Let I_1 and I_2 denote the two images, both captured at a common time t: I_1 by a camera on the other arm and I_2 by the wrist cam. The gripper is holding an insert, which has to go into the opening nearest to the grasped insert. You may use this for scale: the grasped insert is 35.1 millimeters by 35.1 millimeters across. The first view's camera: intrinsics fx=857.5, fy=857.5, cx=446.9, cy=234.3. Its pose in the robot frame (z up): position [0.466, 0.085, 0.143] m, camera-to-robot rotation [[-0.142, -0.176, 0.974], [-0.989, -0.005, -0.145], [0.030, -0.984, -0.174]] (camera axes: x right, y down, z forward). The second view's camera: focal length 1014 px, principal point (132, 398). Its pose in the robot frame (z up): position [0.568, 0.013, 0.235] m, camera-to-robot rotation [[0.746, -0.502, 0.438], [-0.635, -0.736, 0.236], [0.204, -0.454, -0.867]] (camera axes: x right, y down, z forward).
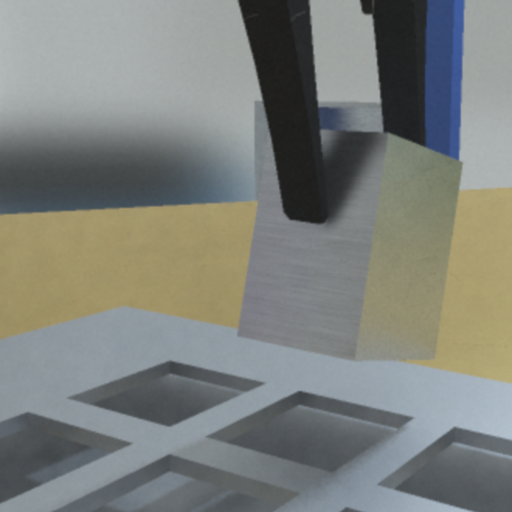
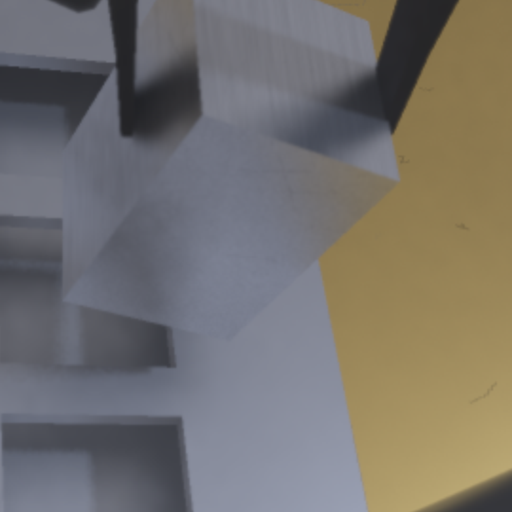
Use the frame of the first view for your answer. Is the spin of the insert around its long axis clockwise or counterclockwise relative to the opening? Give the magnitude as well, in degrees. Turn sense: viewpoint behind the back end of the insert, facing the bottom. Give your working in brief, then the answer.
Across its bottom, its midline runs from (284, 336) to (397, 360)
Matched to the opening, that would run from (282, 336) to (399, 360)
So it's rolled about 3° clockwise
Answer: 3° clockwise
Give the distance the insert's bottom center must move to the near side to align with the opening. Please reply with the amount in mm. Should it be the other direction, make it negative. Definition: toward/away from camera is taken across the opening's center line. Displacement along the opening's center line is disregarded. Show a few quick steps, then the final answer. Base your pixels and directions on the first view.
The first view: bottom at (338, 348), opening at (313, 426)
The second view: bottom at (145, 245), opening at (84, 289)
Let g be the gap along the axis, d the offset away from the first view's camera, and s the offset to the right in the first view
s ≈ 5.9 mm
In the first view it looks 18.9 mm out along the axis: 0.92 g + 0.38 d - 0.01 s = 18.9
In the second view it looks 9.1 mm across the axis (right is positive): 0.61 d + 0.79 s = 9.1
Solving: g = 17.6 mm, d = 7.3 mm
Answer: 7.3
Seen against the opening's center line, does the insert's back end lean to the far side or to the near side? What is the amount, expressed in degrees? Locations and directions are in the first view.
12° to the far side
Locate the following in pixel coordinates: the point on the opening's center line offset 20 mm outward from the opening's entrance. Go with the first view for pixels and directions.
(314, 347)
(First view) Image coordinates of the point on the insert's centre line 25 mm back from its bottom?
(353, 248)
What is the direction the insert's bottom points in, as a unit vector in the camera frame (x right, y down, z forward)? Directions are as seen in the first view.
[-0.14, 0.99, -0.05]
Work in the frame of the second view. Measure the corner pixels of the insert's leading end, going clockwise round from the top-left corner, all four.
(62, 151), (217, 198), (229, 340), (62, 300)
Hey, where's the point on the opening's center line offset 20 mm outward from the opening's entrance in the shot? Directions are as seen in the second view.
(101, 232)
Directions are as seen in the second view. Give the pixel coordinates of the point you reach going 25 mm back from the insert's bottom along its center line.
(209, 167)
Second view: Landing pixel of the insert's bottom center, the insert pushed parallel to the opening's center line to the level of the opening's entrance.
(127, 294)
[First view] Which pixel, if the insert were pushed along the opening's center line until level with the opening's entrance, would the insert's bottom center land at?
(338, 415)
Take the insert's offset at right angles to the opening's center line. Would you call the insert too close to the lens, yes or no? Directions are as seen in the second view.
No
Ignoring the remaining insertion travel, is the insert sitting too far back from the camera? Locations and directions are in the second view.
Yes.
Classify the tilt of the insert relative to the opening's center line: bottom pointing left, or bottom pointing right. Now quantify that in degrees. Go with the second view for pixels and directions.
14° left
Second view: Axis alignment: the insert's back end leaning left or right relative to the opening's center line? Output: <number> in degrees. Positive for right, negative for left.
14
